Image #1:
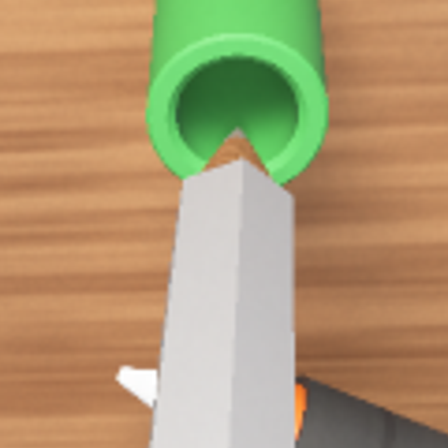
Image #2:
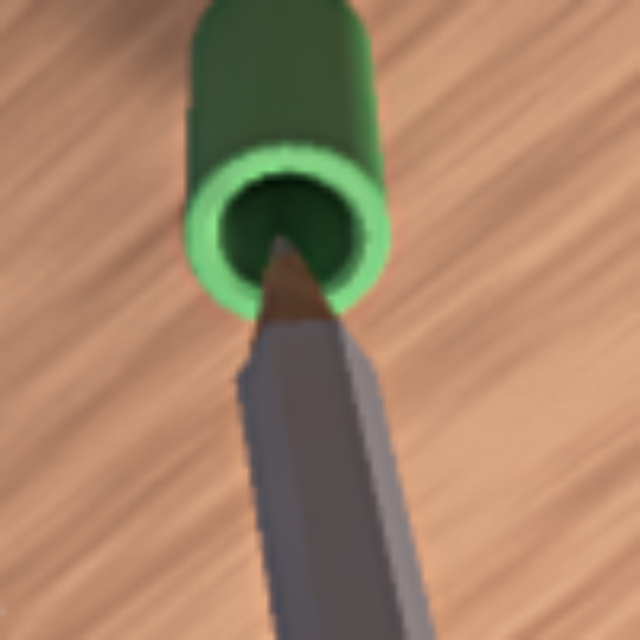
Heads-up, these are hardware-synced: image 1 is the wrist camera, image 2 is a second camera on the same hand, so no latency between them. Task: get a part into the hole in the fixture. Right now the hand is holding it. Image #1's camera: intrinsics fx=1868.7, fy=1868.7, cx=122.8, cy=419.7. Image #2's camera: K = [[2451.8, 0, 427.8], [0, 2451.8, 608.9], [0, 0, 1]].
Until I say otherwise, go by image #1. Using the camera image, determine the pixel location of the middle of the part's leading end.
[237, 134]

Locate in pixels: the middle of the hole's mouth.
[237, 119]

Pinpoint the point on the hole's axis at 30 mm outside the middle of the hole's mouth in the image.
[237, 292]

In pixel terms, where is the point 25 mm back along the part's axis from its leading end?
[231, 249]

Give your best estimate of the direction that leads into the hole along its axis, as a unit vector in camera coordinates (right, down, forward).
[0.05, -0.60, 0.80]

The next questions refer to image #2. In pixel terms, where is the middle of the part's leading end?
[280, 241]

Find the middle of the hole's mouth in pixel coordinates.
[286, 238]

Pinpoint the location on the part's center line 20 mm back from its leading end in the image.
[307, 383]

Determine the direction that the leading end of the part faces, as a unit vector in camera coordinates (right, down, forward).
[-0.15, -0.65, 0.74]

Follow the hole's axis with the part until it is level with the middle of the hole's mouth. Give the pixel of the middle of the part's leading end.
[280, 232]

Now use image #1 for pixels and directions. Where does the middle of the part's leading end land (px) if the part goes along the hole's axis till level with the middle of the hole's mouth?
[237, 126]

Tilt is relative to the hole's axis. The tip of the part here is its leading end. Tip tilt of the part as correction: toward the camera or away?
As correction, the tip should be tilted 6° toward the camera.

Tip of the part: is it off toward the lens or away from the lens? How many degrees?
Away from the lens, 6°

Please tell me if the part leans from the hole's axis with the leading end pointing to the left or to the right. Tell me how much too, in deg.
Right, 1°

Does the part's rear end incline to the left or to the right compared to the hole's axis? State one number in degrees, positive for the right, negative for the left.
-1

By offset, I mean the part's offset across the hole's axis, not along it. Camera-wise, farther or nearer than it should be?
Farther

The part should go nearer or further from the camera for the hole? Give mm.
Nearer, 1 mm.
